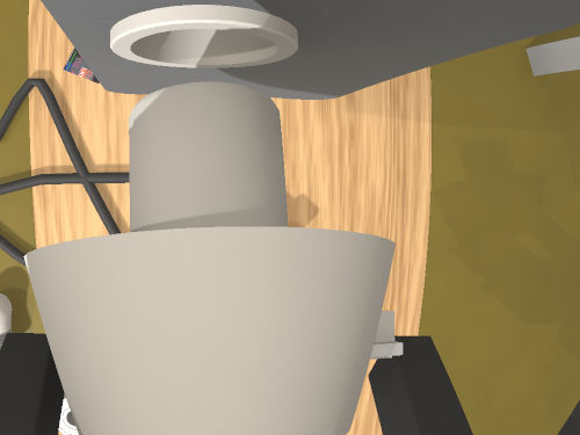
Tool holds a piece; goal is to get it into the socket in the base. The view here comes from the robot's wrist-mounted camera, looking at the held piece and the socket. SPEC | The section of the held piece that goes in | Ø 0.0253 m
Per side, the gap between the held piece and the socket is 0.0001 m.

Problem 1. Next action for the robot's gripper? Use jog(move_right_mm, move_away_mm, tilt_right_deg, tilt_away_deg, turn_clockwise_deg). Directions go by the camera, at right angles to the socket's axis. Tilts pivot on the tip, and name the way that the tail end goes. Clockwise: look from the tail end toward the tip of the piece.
jog(-0.1, 2.0, -3, 16, 0)
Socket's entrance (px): (204, 49)
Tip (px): (204, 113)
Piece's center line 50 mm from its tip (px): (214, 414)
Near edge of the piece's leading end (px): (203, 81)
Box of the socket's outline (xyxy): [130, 28, 277, 64]
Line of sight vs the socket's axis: 75 deg
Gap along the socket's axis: 11.9 mm
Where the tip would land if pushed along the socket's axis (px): (204, 46)
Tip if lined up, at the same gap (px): (203, 114)
